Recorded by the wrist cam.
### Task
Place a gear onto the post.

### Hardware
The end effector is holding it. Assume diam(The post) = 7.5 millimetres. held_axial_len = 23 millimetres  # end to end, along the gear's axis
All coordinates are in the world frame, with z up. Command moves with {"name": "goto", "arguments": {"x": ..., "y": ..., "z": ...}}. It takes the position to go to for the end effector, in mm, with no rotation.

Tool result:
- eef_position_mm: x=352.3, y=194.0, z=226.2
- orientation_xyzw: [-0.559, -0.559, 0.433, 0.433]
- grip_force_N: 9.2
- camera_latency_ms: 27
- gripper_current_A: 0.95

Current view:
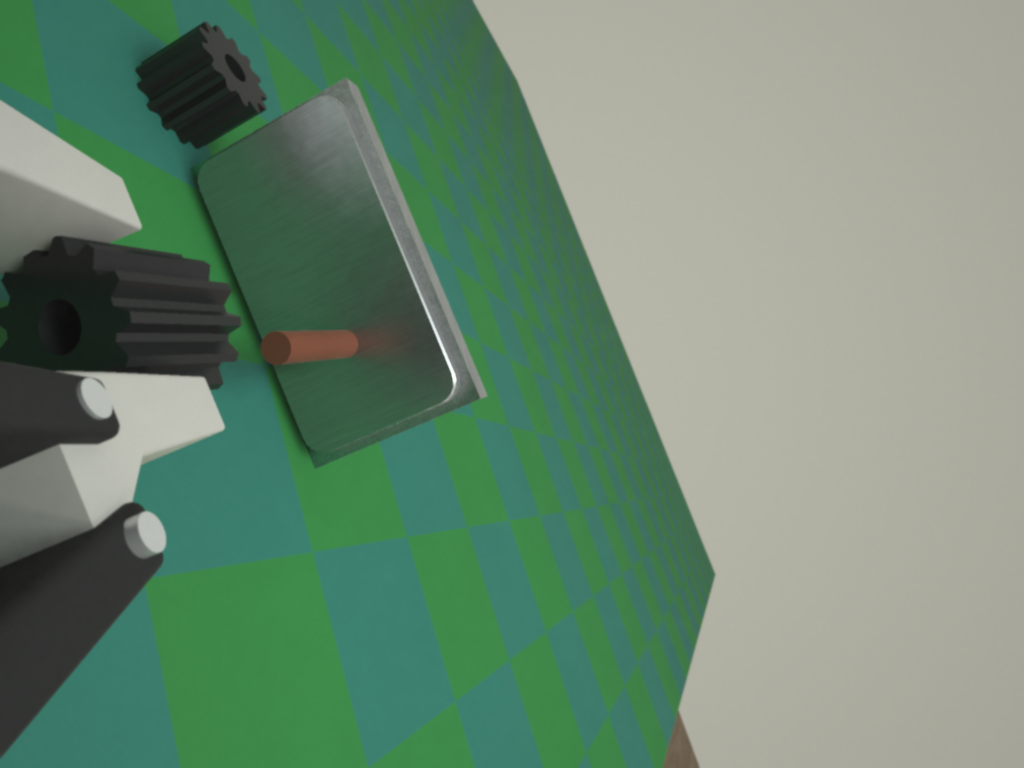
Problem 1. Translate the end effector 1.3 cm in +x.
{"name": "goto", "arguments": {"x": 365.3, "y": 194.0, "z": 226.2}}
